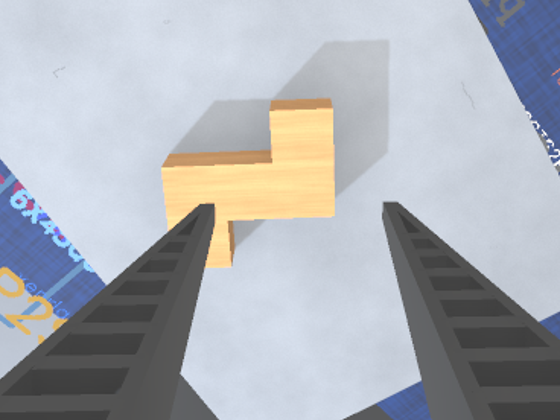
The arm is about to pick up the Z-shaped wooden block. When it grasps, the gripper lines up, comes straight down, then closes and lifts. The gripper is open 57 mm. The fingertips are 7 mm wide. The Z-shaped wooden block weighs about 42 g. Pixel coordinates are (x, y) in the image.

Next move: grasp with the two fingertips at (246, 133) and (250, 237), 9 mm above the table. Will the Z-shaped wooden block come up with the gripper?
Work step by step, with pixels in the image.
Way in: clear.
The fingers overlap it by 8 mm from their tips.
Width at the pads: 29 mm
Once gripped, the pads press on it head-on.
Weight: about 42 g
Center of mass: (251, 184), 2 mm horizontally from the middle of where it's gripped
The pads can hold that.
Answer: Yes.
